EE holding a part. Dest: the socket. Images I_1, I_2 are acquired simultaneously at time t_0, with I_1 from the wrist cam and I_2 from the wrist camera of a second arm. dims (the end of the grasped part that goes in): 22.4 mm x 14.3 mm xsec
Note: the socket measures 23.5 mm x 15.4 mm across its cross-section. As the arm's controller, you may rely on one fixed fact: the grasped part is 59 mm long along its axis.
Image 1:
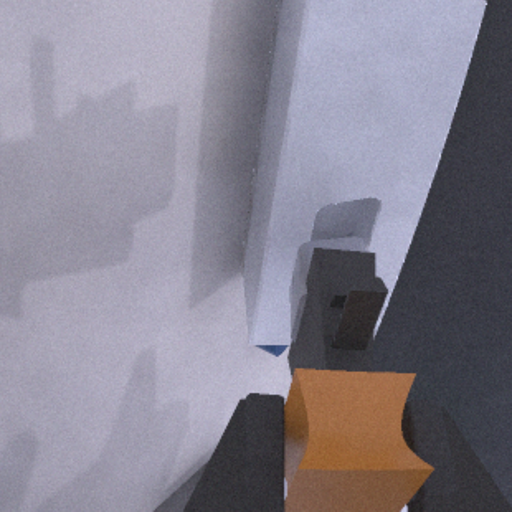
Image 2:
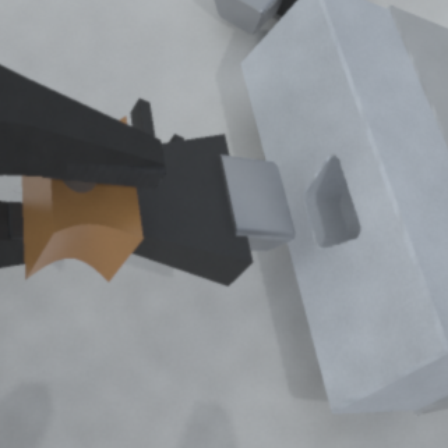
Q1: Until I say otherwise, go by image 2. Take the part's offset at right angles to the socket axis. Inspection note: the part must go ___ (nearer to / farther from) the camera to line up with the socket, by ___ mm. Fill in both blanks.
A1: Nearer to, 6 mm
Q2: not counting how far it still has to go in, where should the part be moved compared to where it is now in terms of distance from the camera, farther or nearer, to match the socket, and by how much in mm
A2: nearer, 6 mm
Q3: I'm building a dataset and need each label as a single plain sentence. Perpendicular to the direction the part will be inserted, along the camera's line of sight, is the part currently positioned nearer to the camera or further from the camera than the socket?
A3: It is positioned further from the camera.
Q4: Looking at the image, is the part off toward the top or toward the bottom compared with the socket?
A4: It's off toward the bottom of the image.
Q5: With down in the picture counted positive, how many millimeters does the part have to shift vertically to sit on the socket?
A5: -4 mm
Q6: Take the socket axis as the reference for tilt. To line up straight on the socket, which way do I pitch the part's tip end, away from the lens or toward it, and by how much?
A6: Away from the lens, 5°
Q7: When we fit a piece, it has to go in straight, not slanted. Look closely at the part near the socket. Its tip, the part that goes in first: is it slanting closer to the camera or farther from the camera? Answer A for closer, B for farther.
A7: A
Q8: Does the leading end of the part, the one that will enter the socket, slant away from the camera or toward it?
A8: toward
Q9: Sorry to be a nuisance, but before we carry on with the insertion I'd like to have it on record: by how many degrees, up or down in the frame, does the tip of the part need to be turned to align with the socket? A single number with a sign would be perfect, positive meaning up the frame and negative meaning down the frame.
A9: -3°
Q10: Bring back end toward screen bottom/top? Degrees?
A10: Toward screen top, 3°
